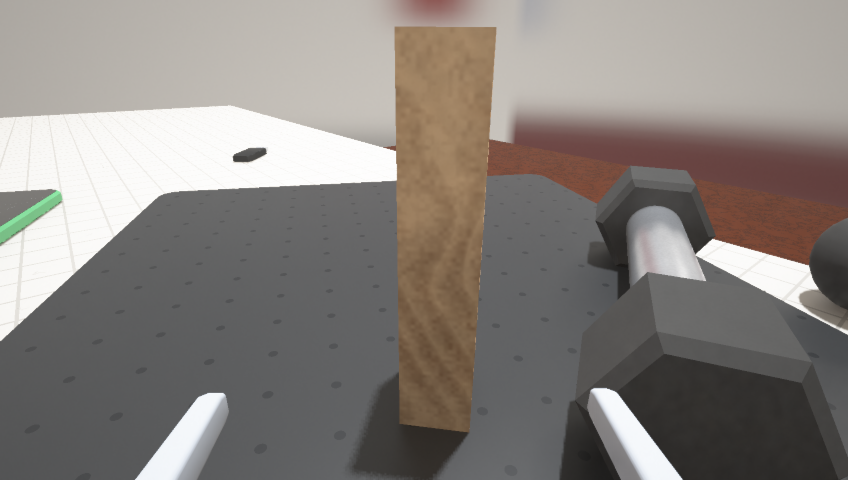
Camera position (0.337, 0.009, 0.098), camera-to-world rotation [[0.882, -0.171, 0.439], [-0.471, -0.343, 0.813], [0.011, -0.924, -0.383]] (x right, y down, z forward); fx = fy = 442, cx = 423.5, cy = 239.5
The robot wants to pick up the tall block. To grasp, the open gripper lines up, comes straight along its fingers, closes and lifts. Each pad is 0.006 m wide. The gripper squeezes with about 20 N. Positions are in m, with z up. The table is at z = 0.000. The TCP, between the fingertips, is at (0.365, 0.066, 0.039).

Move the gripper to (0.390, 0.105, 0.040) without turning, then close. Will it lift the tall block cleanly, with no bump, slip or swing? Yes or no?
Yes

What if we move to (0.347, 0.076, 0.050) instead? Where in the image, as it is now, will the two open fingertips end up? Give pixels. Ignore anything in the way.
(97, 351) and (479, 348)

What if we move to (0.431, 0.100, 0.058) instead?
(445, 203) and (666, 204)
